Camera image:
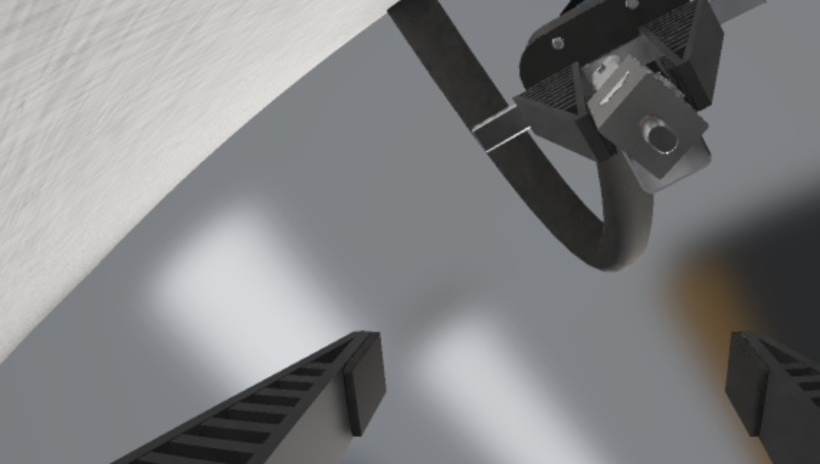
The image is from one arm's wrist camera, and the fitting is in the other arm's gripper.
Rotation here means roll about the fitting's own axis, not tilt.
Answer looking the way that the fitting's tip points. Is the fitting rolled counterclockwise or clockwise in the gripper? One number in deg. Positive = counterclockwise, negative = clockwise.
-21
